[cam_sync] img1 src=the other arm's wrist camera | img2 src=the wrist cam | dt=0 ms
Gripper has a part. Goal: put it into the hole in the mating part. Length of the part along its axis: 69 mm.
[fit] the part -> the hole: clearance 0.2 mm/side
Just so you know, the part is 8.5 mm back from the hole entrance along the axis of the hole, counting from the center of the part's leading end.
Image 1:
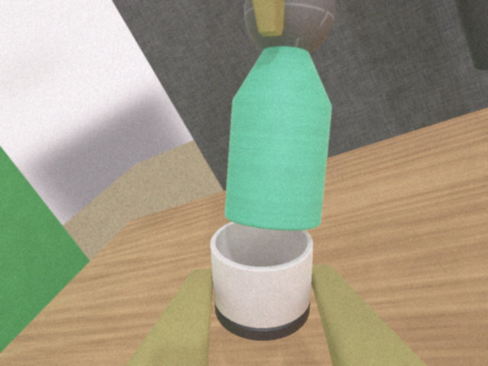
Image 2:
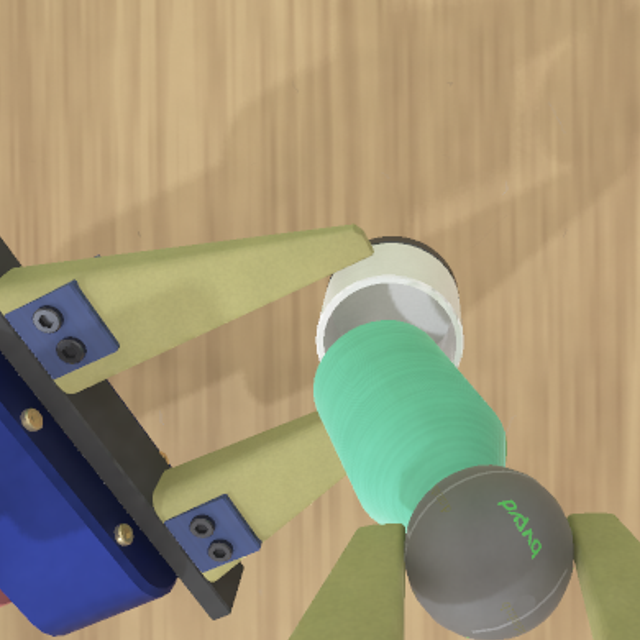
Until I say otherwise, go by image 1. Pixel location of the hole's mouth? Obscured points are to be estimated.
[261, 240]

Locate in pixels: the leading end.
[272, 220]

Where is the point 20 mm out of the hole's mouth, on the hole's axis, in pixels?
[260, 178]

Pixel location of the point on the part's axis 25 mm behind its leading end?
[279, 131]

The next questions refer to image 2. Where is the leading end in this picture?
[379, 382]

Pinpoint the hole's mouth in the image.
[390, 344]

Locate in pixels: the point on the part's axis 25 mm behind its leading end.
[419, 442]

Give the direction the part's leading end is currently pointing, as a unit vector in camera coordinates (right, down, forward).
[-0.35, -0.37, 0.86]

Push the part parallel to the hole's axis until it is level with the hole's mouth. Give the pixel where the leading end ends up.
[381, 362]

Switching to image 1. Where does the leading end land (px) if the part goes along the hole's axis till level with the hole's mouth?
[272, 245]

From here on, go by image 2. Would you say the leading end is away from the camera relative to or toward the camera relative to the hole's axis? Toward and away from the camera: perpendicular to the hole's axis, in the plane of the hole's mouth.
away

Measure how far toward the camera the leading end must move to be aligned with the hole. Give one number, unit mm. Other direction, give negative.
4

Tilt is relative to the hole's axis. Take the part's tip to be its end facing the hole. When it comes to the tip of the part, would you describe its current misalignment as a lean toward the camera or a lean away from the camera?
Away

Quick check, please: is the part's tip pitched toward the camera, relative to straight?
No

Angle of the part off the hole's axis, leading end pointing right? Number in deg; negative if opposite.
-18

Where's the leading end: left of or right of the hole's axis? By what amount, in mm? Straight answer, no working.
2 mm left
